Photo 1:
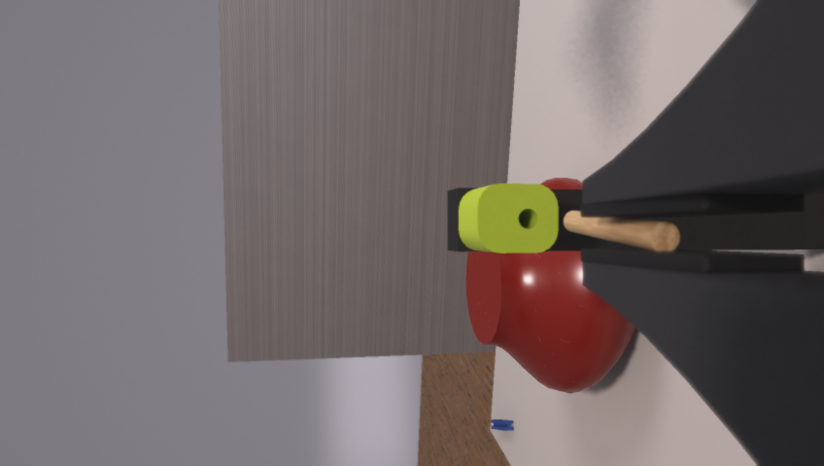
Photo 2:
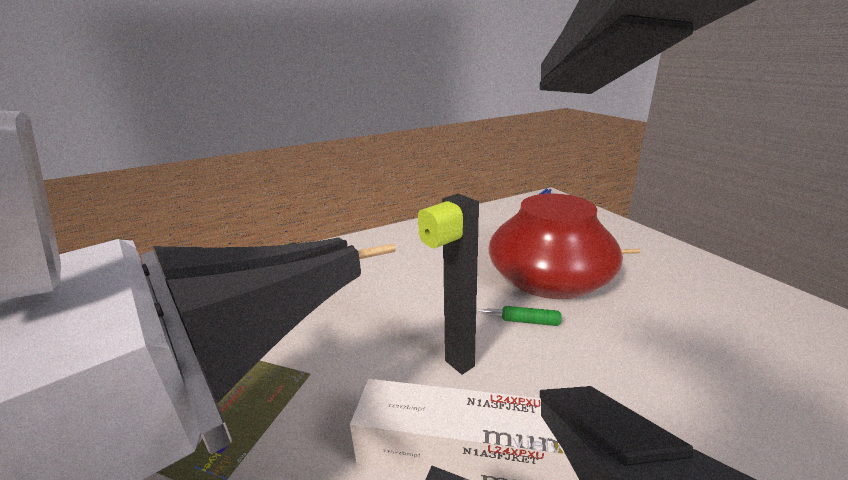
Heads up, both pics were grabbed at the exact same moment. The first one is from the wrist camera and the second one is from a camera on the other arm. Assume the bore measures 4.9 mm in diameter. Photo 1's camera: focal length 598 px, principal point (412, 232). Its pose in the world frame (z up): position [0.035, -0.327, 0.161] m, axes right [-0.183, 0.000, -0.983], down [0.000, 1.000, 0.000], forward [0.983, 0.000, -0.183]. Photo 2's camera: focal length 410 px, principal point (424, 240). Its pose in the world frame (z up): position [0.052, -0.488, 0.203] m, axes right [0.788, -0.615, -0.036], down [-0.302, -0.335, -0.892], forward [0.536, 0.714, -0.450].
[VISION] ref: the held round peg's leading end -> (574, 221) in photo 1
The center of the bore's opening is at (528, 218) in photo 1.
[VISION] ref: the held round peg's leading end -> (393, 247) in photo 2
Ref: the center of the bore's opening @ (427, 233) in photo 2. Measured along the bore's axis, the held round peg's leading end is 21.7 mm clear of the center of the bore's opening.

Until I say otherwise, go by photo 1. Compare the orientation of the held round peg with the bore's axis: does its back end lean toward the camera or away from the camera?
Toward

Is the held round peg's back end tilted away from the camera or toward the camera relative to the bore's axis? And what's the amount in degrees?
7° toward
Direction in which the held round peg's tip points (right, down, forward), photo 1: [-0.06, -0.08, 0.99]
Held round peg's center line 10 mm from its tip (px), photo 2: (376, 251)
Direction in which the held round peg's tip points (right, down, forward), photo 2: [0.83, -0.17, 0.53]

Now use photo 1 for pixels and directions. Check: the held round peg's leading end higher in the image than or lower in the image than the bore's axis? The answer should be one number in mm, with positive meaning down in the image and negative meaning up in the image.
1

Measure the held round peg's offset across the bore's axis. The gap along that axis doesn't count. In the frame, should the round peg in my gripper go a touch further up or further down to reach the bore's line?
up
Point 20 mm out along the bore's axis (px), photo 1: (563, 216)
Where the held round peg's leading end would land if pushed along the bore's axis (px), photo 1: (534, 222)
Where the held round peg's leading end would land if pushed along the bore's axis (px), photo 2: (426, 235)
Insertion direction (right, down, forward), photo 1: [-0.18, 0.00, 0.98]

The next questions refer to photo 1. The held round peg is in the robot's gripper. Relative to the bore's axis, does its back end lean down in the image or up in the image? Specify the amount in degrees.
4° down

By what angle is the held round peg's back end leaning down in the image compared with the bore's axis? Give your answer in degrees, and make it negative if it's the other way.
4

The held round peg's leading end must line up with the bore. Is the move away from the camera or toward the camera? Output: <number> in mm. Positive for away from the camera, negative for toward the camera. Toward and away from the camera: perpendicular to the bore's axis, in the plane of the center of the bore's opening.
-2

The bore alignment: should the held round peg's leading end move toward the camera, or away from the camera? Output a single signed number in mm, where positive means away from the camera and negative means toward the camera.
-2
